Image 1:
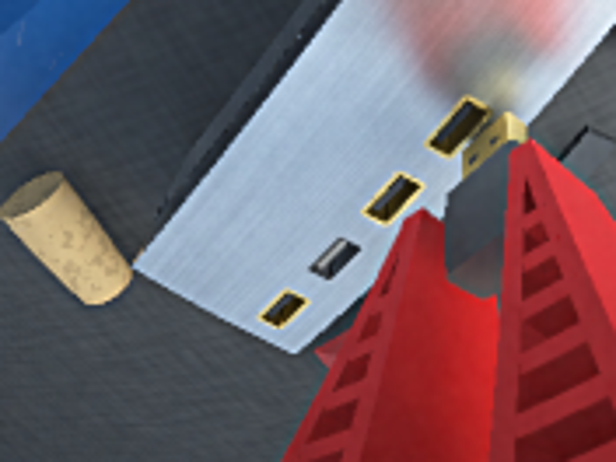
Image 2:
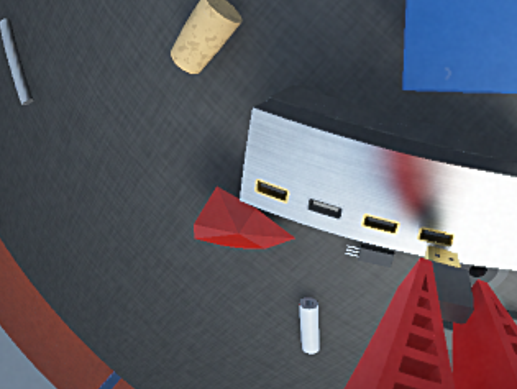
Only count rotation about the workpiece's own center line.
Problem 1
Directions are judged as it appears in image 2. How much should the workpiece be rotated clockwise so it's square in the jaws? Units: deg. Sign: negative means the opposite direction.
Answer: 9
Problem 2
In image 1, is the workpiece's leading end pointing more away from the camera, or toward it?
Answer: Away
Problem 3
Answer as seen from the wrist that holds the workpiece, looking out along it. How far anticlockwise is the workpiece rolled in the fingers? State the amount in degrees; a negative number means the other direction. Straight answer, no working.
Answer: 9
